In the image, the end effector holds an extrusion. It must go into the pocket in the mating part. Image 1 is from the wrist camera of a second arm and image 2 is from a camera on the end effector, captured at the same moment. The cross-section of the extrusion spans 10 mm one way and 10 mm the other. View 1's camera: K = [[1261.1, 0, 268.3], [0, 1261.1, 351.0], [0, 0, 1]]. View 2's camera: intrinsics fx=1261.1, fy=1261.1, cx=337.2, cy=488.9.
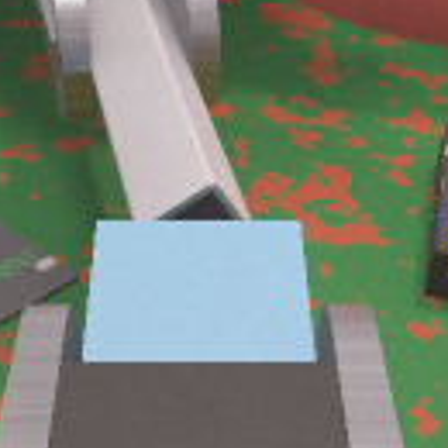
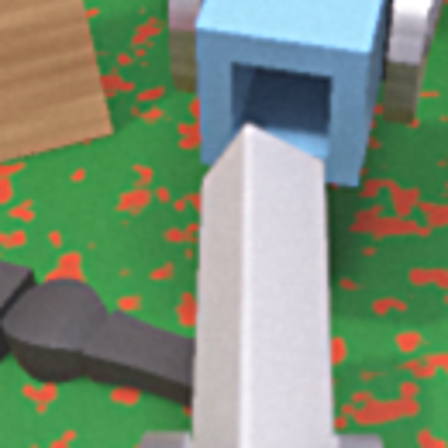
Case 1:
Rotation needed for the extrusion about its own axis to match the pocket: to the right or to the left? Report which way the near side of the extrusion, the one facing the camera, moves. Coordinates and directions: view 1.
right

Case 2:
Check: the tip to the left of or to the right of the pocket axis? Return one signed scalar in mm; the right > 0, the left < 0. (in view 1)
0.0

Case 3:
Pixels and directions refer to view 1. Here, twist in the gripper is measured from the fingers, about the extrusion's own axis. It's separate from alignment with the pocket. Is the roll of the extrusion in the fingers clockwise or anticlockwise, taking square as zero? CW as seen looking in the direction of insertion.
clockwise

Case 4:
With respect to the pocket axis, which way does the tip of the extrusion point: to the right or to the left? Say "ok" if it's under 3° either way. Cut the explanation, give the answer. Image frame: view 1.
right

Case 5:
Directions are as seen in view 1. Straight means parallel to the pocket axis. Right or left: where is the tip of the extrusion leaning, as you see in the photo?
right
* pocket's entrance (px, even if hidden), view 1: [199, 300]
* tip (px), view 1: [199, 238]
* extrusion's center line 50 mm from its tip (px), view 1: [129, 32]
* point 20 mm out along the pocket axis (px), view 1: [199, 189]
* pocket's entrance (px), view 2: [280, 111]
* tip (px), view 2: [262, 173]
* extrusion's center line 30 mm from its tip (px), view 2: [262, 391]
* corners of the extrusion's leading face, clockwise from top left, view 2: [247, 123], [326, 163], [277, 219], [200, 183]
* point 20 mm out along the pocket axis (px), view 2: [246, 233]
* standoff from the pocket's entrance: 10.6 mm
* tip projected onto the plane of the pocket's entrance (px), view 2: [280, 111]
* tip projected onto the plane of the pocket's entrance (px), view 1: [199, 300]
